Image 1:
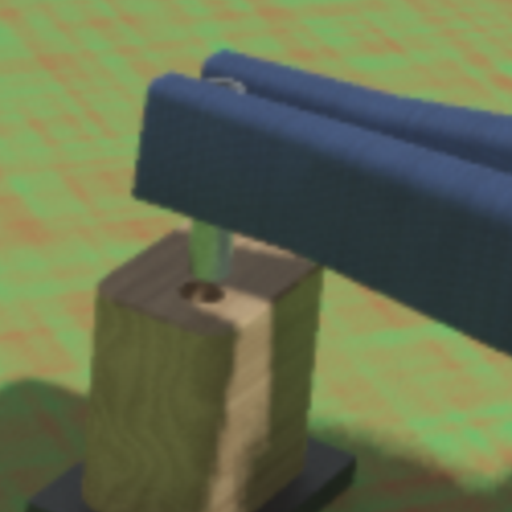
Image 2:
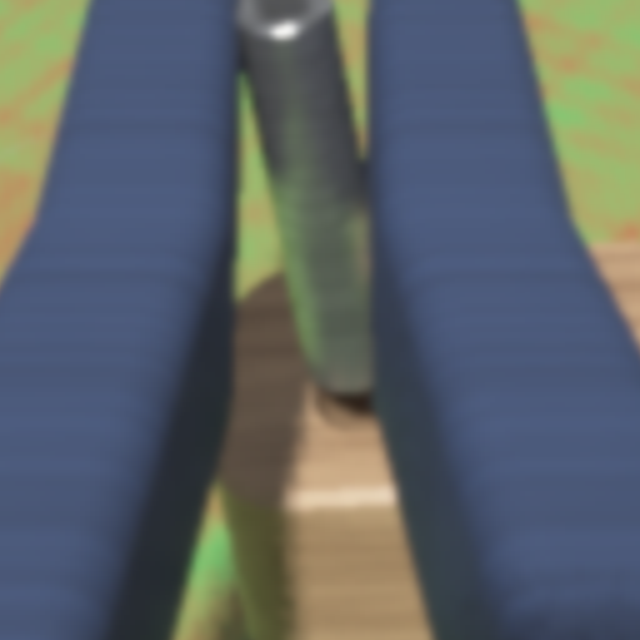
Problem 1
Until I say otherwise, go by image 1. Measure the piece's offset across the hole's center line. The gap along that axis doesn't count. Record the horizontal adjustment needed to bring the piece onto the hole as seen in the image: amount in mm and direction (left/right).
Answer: 0.8 mm left
